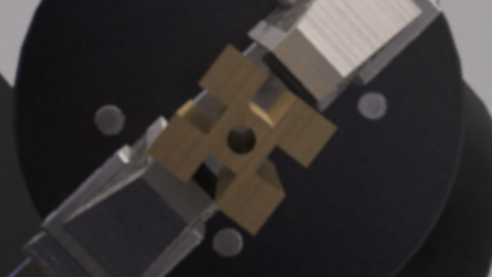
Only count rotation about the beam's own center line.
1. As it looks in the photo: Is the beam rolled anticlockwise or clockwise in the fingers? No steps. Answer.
anticlockwise
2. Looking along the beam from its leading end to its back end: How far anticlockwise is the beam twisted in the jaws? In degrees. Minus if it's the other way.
9
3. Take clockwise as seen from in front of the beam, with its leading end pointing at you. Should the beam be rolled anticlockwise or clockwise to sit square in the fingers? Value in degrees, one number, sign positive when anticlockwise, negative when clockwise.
-9
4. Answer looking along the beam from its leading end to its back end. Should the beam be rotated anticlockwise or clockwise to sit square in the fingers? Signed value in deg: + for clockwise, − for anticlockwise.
9
